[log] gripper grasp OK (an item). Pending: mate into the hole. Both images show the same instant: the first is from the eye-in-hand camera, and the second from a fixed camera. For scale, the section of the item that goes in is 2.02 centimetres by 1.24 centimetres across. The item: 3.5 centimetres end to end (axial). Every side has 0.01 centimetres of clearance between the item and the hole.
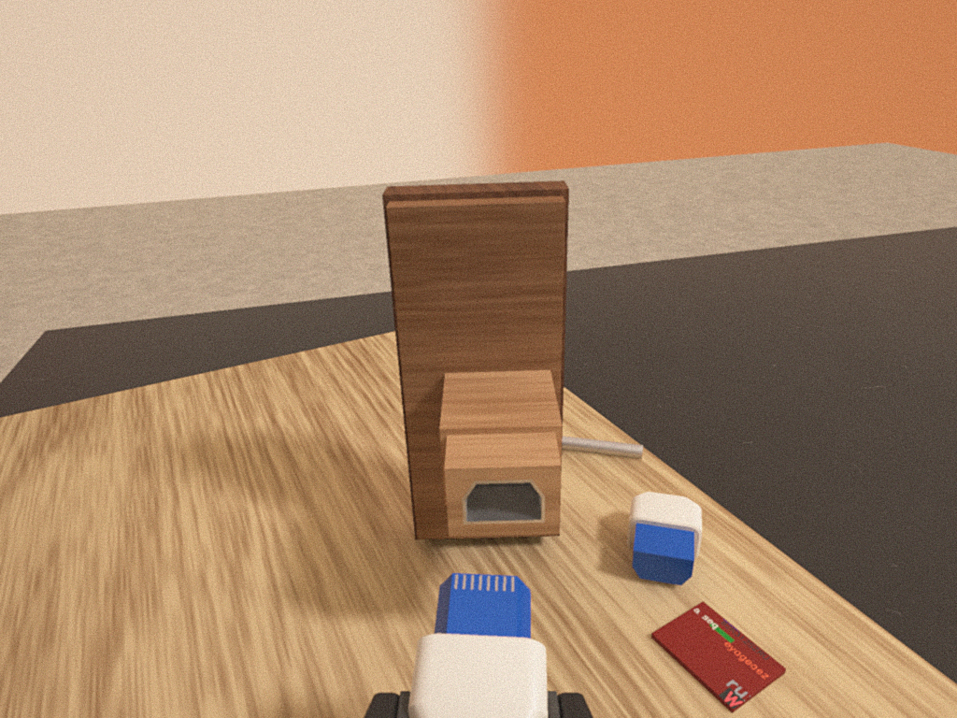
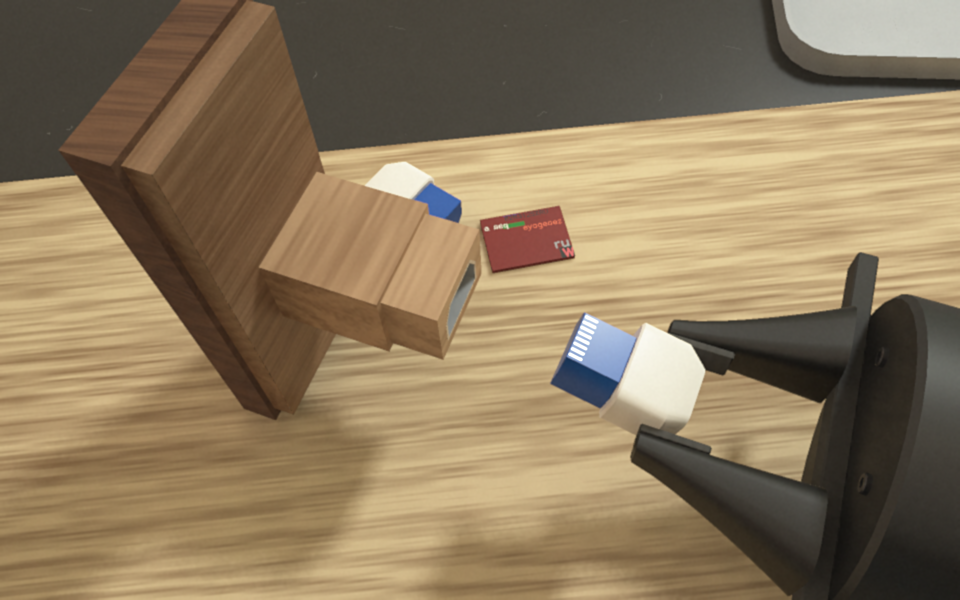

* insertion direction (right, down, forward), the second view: [-0.93, -0.29, 0.20]
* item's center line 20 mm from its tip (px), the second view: (637, 377)
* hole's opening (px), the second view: (461, 295)
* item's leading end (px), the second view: (569, 343)
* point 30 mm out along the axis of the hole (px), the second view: (564, 327)
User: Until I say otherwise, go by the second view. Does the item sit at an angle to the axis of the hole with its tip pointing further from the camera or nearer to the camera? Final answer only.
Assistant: nearer
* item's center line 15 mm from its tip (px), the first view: (481, 655)
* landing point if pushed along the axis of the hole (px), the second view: (453, 307)
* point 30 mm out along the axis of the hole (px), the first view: (508, 585)
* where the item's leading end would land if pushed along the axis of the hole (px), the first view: (483, 497)
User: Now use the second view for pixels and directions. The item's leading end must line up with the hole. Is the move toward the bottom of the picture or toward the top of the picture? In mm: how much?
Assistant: 3.8 mm up
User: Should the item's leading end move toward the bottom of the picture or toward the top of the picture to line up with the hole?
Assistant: up
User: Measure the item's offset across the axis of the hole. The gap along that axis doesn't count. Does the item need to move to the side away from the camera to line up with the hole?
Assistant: Yes
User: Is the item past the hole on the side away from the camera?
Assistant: No
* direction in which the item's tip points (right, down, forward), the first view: [0.06, -0.62, 0.78]
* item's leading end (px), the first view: (484, 590)
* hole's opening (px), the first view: (503, 502)
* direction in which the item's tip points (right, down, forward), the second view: [-0.90, -0.44, 0.05]
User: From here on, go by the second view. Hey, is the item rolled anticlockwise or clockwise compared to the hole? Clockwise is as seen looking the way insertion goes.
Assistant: clockwise
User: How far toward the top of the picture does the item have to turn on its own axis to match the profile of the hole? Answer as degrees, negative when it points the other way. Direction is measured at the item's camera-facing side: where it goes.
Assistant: -2
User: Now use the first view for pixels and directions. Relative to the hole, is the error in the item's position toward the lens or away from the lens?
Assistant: Toward the lens
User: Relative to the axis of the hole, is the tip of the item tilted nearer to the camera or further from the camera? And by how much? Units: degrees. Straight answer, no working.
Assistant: 12 degrees nearer
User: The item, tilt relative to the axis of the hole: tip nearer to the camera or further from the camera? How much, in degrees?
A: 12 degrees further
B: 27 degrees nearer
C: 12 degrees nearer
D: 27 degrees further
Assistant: C
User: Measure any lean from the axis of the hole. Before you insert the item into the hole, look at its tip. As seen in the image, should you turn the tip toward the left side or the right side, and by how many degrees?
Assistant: The left side, 4 degrees
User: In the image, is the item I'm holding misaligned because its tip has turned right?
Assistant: Yes
